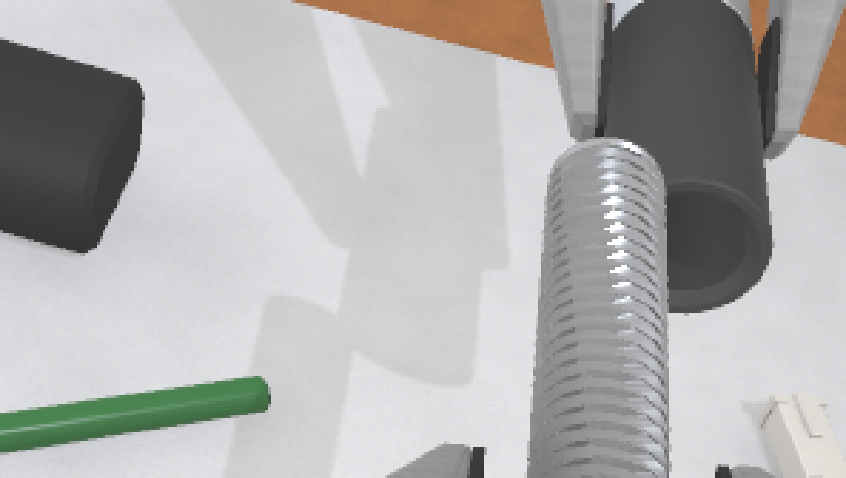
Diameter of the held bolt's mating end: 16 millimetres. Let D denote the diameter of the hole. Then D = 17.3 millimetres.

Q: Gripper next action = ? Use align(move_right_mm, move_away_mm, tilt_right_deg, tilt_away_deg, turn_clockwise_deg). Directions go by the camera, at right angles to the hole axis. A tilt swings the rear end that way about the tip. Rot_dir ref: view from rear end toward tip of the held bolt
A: align(10.9, 11.6, 0, 0, 0)
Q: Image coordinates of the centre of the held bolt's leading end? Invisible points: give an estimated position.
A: (605, 184)
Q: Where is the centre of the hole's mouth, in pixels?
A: (686, 251)
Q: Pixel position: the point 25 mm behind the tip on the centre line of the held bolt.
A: (602, 310)
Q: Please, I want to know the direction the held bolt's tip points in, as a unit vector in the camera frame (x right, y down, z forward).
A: [0.03, -0.77, 0.64]
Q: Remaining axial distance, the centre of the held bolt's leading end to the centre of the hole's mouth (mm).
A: 0.1 mm
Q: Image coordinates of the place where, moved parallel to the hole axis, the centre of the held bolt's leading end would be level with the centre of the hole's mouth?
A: (605, 183)
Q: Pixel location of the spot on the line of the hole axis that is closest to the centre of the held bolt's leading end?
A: (686, 251)
